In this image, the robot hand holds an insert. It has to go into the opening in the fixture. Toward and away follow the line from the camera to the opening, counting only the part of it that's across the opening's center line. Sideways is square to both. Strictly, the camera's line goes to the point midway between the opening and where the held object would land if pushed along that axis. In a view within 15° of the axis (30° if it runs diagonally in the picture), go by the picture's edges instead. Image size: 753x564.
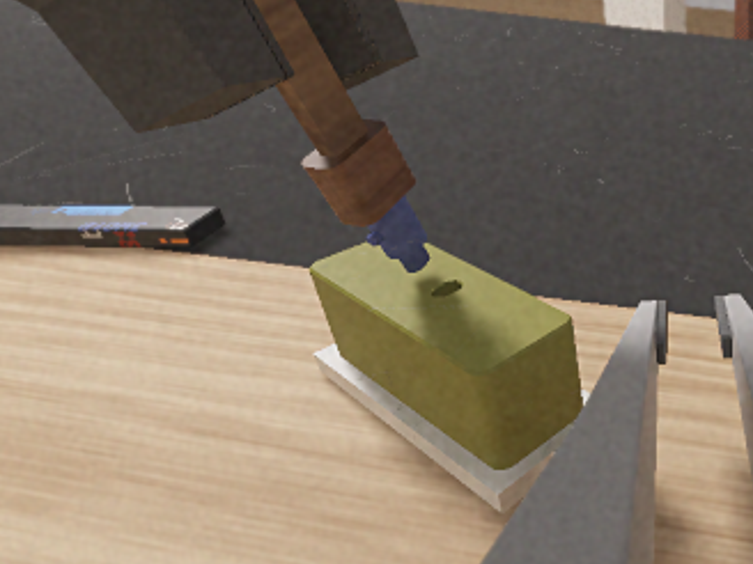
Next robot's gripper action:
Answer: Tilt the insert's upper end 12 degrees to the right and 9 degrees further from the camera, pivoting on its leading end. Turn it 18 degrees clockwise, as seen from its upper end. Move the insert 3.7 mm to the right and 7.6 mm nearer to the camera. Then push it straight in.
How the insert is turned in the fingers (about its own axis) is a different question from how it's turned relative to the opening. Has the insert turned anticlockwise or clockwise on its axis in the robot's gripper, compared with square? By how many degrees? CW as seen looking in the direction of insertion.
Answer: Hard to tell from this view: probably between 24 degrees clockwise and 12 degrees anticlockwise. I'd look again from closer, or from another side.
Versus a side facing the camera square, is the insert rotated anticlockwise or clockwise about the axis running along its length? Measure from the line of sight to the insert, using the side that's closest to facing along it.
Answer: Anticlockwise
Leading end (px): (418, 264)
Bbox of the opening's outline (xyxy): [431, 281, 461, 296]
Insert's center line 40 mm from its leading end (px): (303, 74)
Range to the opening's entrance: 13.4 cm
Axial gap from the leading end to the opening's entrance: 2.3 mm
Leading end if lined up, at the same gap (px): (444, 278)
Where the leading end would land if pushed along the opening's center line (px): (421, 274)
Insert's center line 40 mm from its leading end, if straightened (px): (362, 51)
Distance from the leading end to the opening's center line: 8.5 mm
